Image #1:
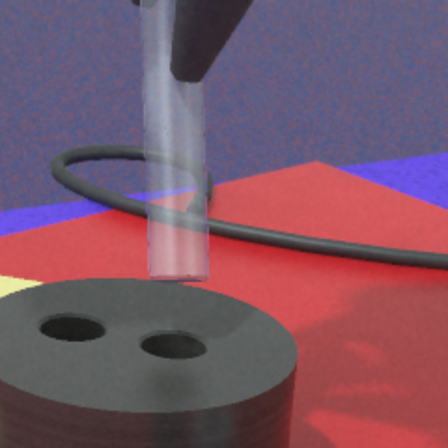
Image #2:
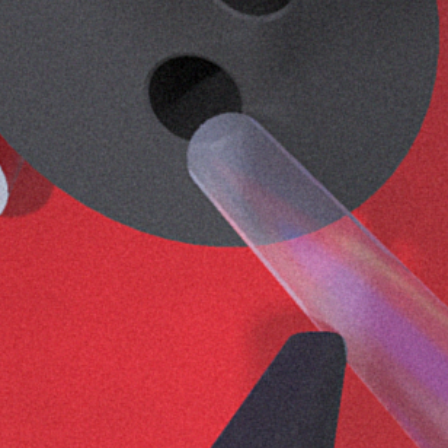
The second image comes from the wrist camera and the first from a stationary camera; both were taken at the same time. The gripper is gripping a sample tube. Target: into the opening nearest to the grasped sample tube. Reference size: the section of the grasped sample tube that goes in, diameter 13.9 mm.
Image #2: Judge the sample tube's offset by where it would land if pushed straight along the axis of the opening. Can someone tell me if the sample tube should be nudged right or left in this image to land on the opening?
It should be nudged left.
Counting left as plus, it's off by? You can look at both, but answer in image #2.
-5.4 mm
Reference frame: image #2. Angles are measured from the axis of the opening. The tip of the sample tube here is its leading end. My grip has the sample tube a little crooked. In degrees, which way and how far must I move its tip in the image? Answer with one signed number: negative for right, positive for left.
-24.9°
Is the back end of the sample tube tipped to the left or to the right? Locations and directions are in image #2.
right
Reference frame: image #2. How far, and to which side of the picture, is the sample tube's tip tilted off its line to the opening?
24.9° to the left
